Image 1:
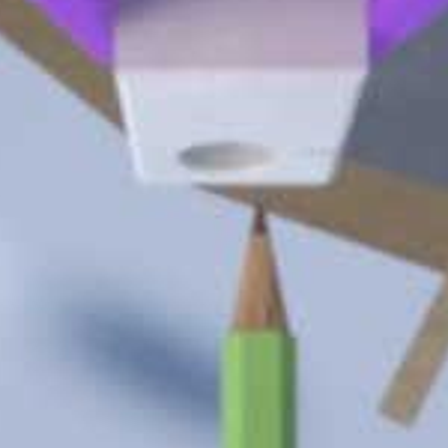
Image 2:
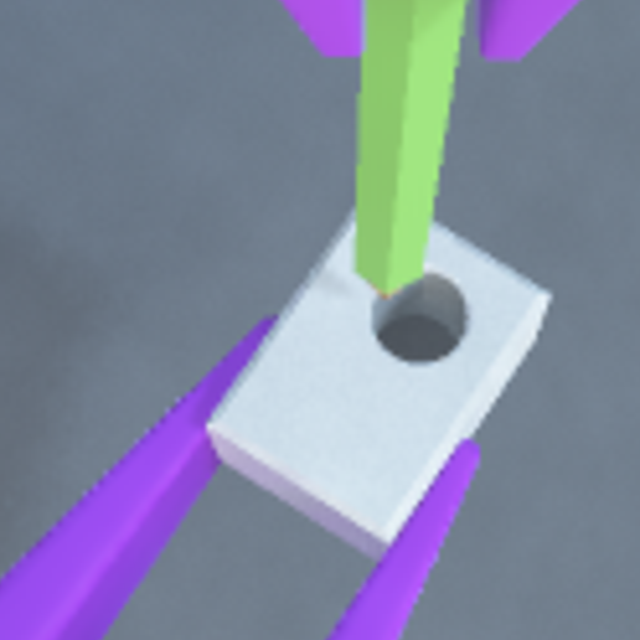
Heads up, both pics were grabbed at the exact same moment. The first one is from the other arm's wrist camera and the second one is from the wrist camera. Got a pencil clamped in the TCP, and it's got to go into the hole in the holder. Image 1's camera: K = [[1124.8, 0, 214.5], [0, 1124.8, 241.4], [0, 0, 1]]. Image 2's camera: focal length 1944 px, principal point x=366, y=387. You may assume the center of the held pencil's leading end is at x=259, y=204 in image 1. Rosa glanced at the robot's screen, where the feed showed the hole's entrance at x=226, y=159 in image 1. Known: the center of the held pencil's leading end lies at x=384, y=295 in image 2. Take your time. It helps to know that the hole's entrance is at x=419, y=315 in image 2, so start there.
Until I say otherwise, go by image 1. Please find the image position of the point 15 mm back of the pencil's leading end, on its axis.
x=259, y=334
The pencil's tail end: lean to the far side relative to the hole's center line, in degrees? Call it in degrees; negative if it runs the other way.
0.9
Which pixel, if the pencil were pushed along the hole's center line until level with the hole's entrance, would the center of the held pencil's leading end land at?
x=259, y=154
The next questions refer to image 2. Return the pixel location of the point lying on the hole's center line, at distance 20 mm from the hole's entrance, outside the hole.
x=424, y=267
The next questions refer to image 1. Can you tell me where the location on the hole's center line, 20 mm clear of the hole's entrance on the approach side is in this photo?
x=227, y=328
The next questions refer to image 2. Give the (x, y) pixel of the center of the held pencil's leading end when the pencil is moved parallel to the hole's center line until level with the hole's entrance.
x=384, y=309
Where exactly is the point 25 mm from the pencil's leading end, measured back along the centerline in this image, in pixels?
x=391, y=227
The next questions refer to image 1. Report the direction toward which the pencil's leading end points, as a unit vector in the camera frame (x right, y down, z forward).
[0.01, -0.97, 0.23]
